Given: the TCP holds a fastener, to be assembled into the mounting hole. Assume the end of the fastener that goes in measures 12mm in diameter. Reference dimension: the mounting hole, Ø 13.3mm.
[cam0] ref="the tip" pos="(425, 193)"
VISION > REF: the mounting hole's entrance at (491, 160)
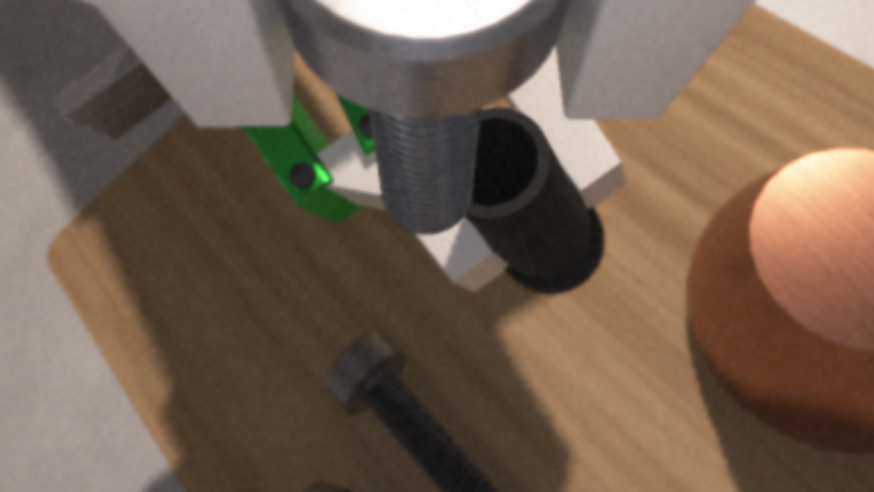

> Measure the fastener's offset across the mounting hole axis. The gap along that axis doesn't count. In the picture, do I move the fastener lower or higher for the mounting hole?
Move it higher in the picture.
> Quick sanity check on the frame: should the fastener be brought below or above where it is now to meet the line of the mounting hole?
Above
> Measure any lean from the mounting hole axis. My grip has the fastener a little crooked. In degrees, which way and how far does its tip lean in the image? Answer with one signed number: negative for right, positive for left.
19.2°
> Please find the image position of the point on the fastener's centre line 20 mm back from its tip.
(425, 129)
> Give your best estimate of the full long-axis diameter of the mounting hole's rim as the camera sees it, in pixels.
93
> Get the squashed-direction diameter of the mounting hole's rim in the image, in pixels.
84
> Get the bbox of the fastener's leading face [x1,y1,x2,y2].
[382, 152, 469, 235]
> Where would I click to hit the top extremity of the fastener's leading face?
(425, 152)
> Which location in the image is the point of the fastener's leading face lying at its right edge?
(469, 192)
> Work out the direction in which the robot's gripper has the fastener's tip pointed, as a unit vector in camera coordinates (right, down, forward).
[0.04, 0.49, 0.87]
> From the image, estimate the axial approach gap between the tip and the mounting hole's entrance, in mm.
10
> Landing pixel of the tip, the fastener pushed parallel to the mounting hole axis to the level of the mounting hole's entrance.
(448, 215)
